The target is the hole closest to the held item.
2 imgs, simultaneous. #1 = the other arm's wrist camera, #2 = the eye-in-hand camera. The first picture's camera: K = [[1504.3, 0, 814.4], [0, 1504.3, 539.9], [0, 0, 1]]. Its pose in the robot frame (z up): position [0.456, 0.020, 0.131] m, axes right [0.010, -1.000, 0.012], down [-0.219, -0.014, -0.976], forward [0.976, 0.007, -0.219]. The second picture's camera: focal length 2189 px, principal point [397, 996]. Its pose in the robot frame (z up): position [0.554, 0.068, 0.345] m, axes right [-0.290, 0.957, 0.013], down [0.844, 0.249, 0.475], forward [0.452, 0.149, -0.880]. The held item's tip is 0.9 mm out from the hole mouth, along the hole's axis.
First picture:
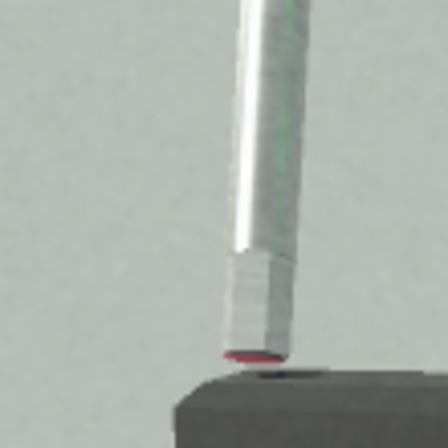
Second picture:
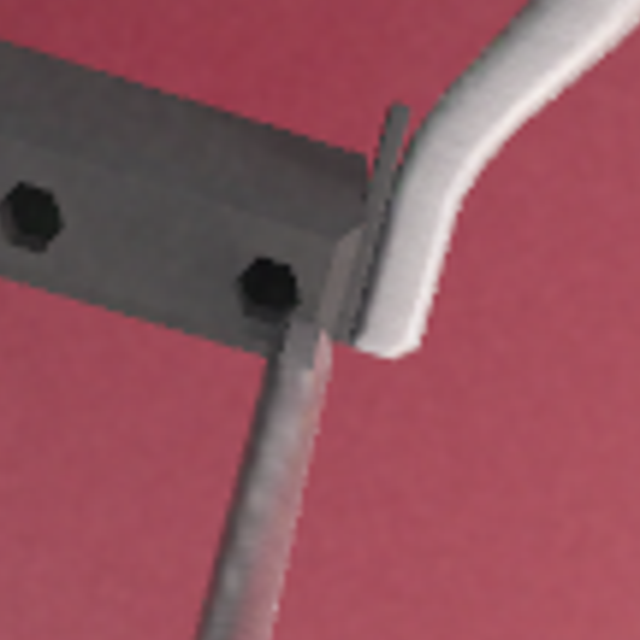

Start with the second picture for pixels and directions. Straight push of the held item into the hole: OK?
Not yet. Swing the held item's rear end 5 deg right and 17 deg up in the image, pivoting on its tip. Turn it 5 deg clockwise, as seen from its rear end. Shift the held item 3.6 mm left and 5.2 mm up in the image. Then guide it straight in.
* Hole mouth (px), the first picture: [292, 374]
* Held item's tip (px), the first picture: [255, 359]
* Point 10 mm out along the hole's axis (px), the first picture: [286, 267]
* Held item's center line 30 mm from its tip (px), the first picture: [273, 59]
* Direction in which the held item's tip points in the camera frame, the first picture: [-0.03, 1.00, -0.08]
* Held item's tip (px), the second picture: [302, 344]
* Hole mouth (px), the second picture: [267, 290]
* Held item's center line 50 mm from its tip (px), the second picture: [235, 625]
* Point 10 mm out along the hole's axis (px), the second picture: [262, 309]
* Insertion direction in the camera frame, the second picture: [0.00, -0.47, 0.88]
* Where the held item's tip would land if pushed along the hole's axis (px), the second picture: [303, 342]
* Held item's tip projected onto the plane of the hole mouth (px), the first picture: [255, 369]
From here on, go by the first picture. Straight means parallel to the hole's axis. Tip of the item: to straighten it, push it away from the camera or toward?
Away
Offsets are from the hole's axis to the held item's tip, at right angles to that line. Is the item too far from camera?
Yes
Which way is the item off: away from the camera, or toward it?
away
